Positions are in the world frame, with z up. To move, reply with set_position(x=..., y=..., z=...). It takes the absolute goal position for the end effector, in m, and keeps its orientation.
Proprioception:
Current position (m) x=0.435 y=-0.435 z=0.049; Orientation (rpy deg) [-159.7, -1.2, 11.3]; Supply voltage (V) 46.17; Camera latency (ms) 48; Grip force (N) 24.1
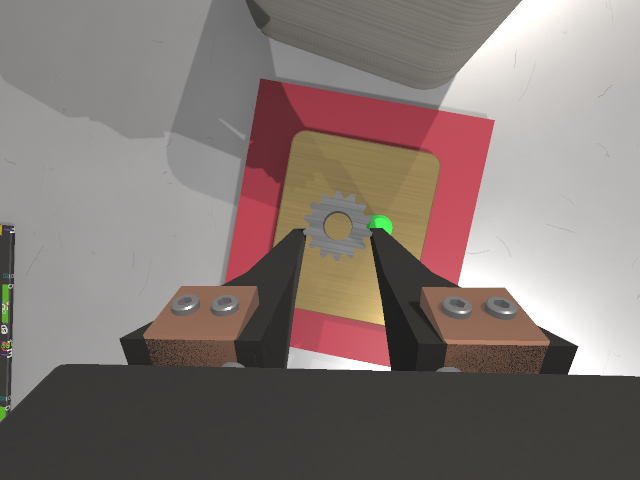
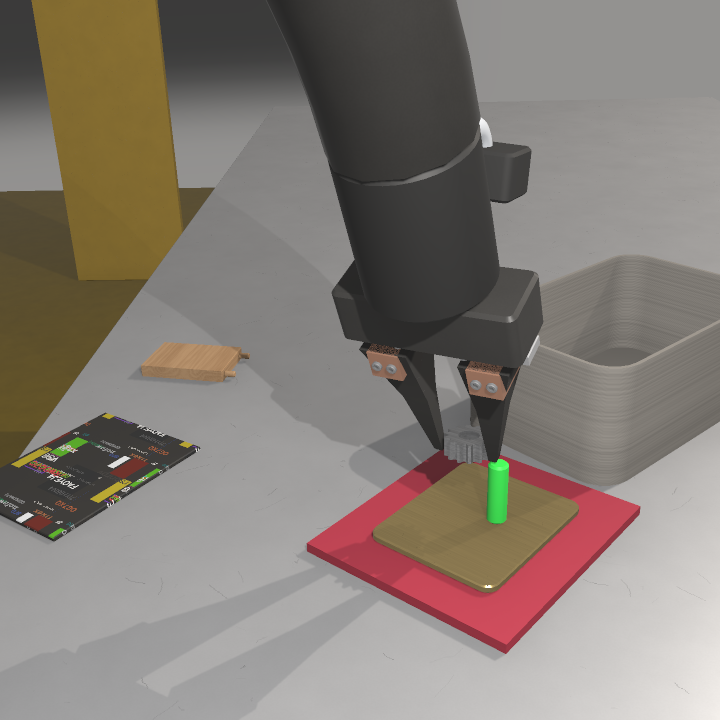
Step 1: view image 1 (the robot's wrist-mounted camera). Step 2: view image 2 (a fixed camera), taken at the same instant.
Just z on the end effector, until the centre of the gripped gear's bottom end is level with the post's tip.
set_position(x=0.435, y=-0.435, z=0.048)
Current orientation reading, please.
[-159.7, -1.2, 11.3]
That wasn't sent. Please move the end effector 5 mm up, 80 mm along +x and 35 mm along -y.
set_position(x=0.515, y=-0.470, z=0.054)
